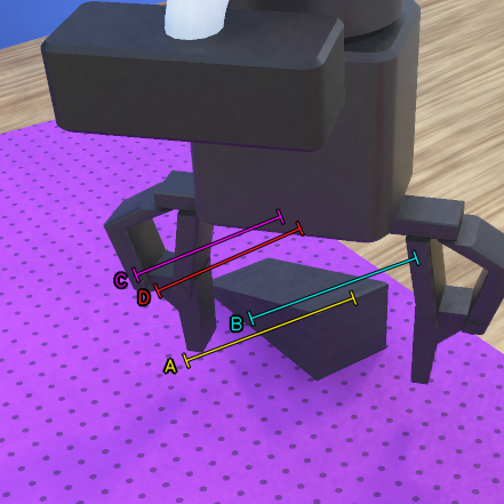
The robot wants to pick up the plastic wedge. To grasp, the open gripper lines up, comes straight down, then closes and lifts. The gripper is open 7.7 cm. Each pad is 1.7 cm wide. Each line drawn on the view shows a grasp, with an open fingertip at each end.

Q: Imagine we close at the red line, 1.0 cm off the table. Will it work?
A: No.
